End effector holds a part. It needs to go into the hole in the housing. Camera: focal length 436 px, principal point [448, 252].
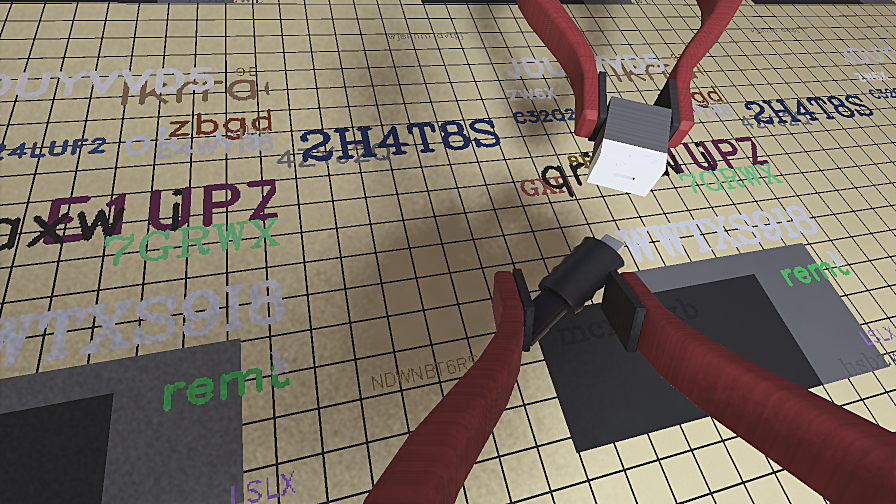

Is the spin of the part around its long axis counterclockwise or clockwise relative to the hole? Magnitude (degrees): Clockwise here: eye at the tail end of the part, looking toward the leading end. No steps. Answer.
counterclockwise, 21°

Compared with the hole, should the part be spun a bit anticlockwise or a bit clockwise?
clockwise

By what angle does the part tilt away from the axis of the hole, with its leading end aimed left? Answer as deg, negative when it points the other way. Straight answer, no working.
-30

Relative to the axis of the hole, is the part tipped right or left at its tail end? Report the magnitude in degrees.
left, 30°

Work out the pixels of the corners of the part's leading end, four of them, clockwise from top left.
[606, 233], [624, 243], [624, 246], [606, 236]

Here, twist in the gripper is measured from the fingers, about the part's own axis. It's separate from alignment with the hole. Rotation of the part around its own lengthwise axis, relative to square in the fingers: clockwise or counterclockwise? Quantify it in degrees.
counterclockwise, 25°

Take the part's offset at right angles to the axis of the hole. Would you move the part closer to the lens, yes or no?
No

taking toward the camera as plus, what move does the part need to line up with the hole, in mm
-1 mm

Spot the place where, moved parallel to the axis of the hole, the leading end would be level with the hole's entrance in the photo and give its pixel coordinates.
[625, 173]

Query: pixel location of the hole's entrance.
[623, 176]

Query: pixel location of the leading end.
[615, 239]

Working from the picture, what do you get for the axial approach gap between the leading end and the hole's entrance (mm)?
23 mm

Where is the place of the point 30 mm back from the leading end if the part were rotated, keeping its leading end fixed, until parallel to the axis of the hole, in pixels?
[599, 342]

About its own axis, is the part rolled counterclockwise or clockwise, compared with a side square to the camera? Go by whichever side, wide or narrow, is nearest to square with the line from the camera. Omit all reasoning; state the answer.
counterclockwise
